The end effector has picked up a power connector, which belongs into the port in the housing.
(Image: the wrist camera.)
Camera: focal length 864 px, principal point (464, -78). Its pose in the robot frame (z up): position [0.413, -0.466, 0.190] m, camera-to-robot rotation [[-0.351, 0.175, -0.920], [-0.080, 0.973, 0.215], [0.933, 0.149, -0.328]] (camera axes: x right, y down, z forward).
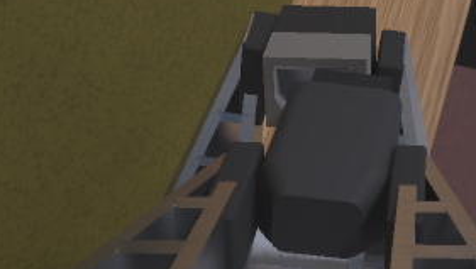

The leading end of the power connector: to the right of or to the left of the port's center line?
right

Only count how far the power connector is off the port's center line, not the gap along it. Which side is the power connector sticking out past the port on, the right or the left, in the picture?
right

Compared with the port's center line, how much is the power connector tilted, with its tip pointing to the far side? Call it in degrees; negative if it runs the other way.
1.4

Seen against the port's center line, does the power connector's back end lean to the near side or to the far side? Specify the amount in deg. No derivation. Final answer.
near side, 1.4°

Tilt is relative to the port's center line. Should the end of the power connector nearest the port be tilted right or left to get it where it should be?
left

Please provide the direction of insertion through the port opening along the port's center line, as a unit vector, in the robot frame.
[-0.91, -0.15, -0.38]

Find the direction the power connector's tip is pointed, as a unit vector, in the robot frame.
[-0.93, -0.12, -0.34]

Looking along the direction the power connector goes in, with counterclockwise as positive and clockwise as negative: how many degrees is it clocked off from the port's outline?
-4.8°

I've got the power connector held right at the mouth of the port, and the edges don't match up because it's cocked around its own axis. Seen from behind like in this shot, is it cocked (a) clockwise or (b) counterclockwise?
a

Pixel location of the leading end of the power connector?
(351, 96)

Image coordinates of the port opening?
(315, 93)

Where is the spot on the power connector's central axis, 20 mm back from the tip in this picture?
(336, 150)

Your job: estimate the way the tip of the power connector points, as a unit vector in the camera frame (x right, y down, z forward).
[0.02, -0.33, 0.94]

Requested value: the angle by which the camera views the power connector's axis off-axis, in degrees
31.7°

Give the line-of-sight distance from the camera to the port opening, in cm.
18.9 cm

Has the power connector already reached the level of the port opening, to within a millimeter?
yes

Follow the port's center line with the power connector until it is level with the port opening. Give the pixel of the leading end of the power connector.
(352, 94)
